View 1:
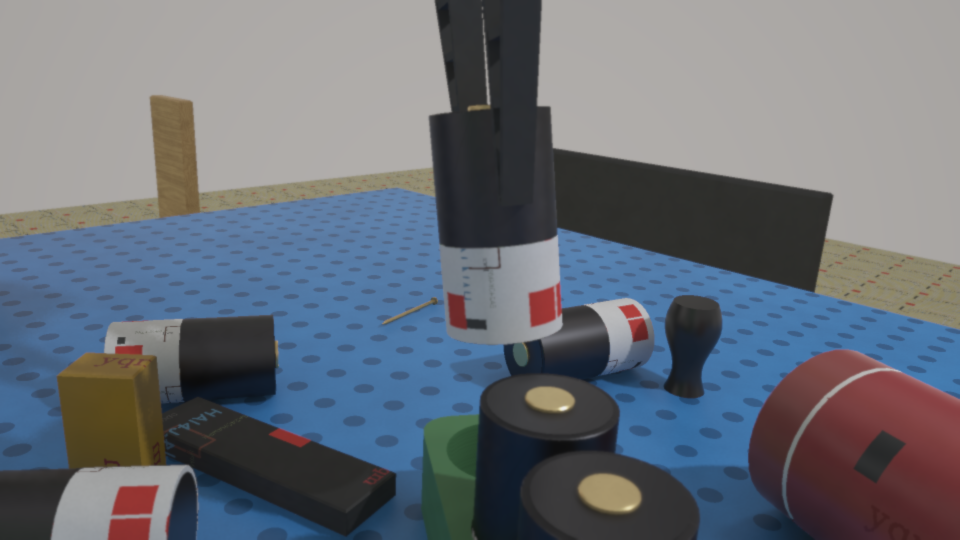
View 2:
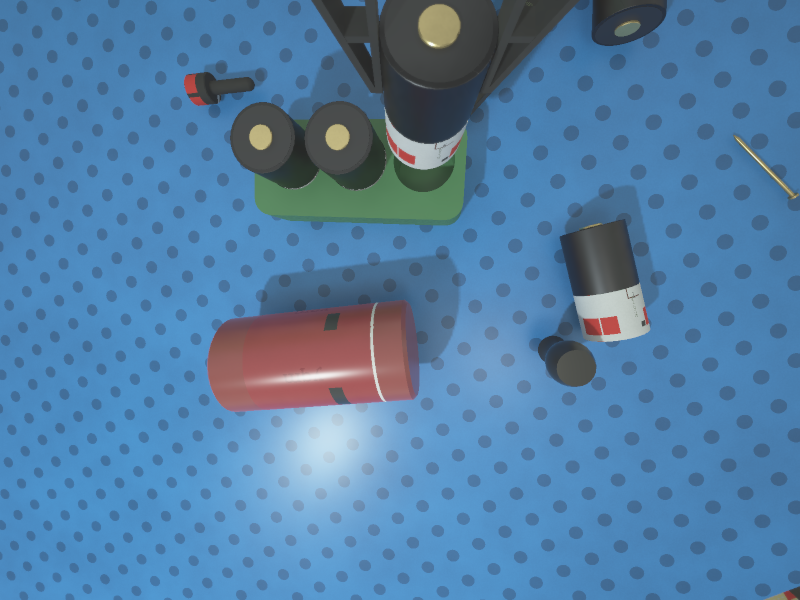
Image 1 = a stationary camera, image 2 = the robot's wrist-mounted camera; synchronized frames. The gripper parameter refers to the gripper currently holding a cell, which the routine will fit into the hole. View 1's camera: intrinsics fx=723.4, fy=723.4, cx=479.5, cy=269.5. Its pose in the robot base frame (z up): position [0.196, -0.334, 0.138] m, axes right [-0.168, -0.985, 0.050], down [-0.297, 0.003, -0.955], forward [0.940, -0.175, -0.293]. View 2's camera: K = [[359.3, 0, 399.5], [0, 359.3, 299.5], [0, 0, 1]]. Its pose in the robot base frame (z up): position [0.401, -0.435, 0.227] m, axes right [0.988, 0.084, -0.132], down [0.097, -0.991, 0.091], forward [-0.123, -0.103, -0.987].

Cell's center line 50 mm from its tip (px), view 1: (492, 151)
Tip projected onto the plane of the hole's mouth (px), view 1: (496, 446)
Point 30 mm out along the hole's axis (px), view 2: (419, 141)

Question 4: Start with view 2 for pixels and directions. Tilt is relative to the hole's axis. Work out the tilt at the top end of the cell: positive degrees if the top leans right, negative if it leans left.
+8°

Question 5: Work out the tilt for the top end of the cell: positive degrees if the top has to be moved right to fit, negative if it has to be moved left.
-8°
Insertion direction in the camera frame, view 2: [0.13, -0.09, 0.99]
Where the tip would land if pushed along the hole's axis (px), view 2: (428, 158)
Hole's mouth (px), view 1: (502, 450)
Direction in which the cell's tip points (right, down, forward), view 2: [0.00, 0.00, 1.00]
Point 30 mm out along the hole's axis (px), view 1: (509, 357)
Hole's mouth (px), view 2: (424, 160)
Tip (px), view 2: (423, 132)
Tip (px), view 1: (504, 328)

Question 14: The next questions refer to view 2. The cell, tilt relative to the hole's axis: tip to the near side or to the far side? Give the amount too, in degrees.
Near side, 4°

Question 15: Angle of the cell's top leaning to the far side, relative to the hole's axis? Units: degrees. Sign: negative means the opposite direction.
4
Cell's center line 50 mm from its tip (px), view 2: (434, 55)

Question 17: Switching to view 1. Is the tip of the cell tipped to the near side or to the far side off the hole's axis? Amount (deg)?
Near side, 6°
